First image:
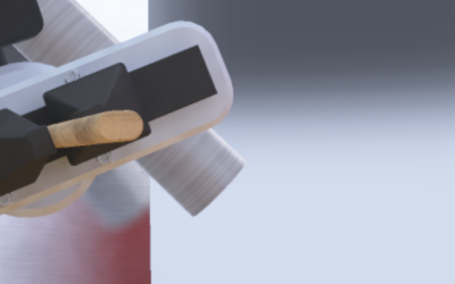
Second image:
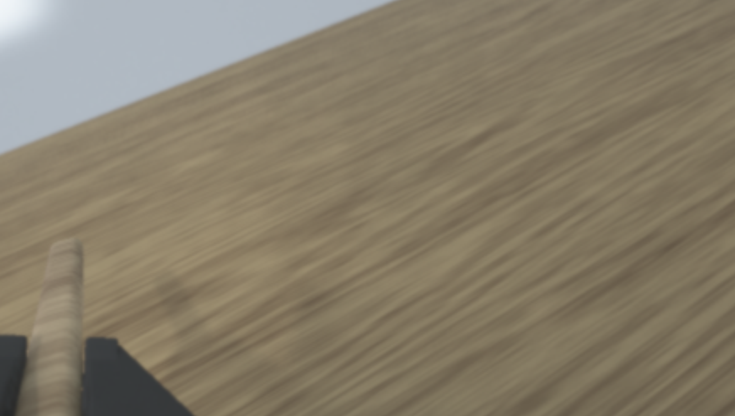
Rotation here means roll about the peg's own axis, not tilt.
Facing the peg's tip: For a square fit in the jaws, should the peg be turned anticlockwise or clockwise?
anticlockwise
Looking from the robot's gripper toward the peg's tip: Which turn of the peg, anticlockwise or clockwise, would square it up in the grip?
clockwise
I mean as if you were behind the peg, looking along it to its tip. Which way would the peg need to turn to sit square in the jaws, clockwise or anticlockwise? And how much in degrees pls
clockwise, 19°
